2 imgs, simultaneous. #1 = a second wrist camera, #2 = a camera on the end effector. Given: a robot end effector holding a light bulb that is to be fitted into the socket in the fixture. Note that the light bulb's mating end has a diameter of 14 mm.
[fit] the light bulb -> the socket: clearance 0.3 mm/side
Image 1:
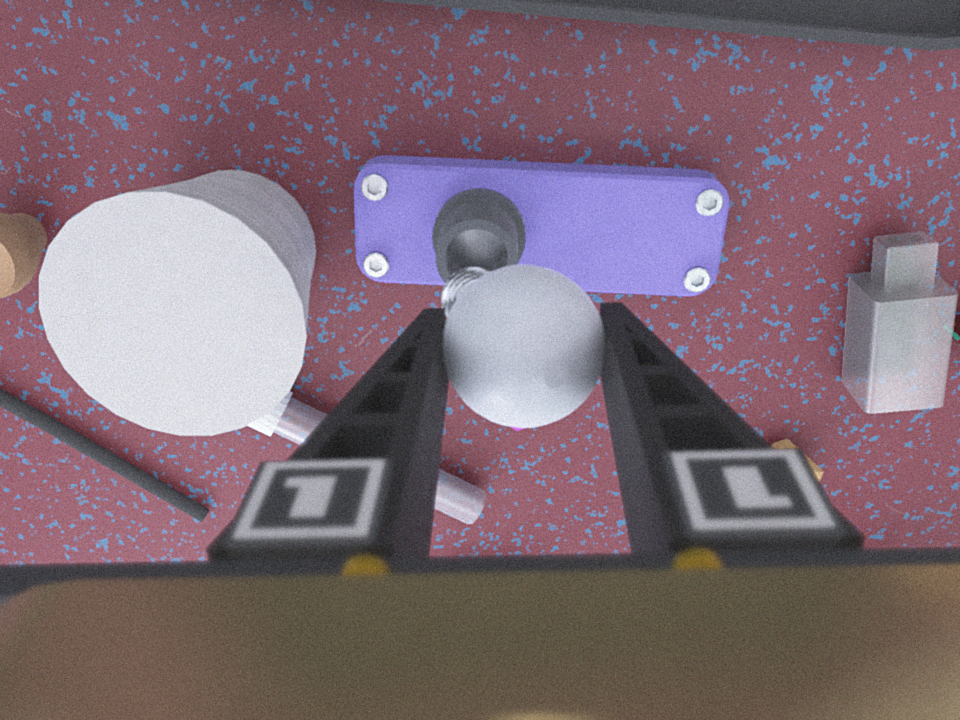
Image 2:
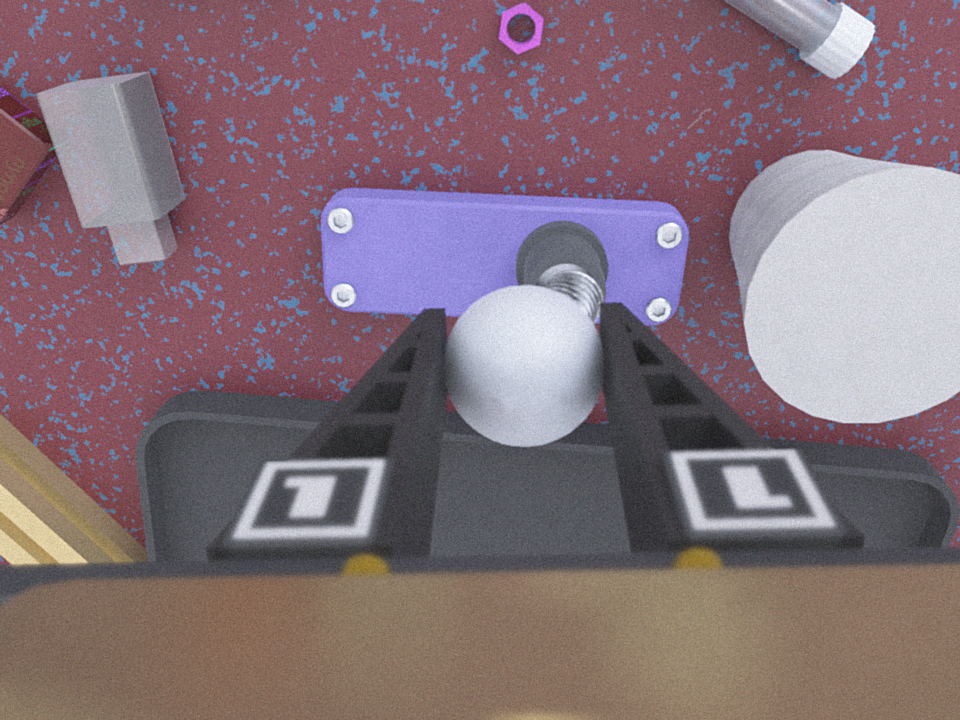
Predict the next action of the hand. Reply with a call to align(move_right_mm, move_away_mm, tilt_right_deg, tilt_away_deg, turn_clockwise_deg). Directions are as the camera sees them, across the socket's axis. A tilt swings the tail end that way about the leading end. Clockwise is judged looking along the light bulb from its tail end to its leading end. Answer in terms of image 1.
align(0.7, -4.1, -21, 6, 0)
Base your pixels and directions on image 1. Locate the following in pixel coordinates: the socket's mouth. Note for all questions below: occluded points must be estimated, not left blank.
[476, 259]
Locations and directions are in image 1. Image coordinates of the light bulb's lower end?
[469, 295]
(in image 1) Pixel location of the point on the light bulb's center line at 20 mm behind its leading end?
[501, 325]
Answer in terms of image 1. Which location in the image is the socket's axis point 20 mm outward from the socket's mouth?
[473, 292]
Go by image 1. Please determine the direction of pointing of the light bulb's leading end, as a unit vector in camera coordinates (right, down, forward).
[-0.33, -0.37, 0.87]
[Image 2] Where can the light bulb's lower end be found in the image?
[574, 297]
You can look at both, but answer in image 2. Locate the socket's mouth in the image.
[565, 293]
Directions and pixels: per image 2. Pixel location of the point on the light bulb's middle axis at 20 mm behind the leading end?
[544, 337]
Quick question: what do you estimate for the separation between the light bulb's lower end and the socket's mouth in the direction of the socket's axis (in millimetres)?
12.2
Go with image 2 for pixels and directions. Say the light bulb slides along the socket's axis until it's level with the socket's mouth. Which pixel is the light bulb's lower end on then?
[571, 277]
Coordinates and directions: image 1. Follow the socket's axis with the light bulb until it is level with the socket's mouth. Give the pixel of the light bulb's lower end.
[471, 275]
